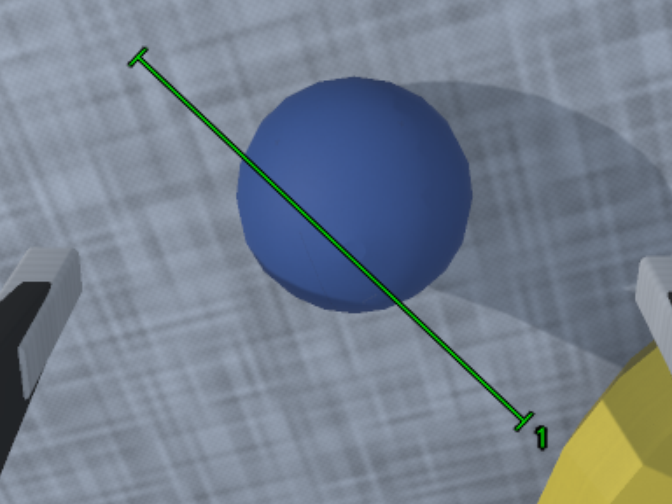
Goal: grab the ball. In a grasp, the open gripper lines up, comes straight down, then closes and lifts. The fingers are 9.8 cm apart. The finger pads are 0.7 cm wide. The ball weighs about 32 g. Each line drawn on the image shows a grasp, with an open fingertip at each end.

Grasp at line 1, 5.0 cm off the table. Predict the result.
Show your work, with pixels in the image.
Open fingertips: (137, 56) and (524, 421)
Way in: clear.
Between the pads: nothing. They close 0.3 cm short of it.
Answer: The fingers miss it, and close on air.
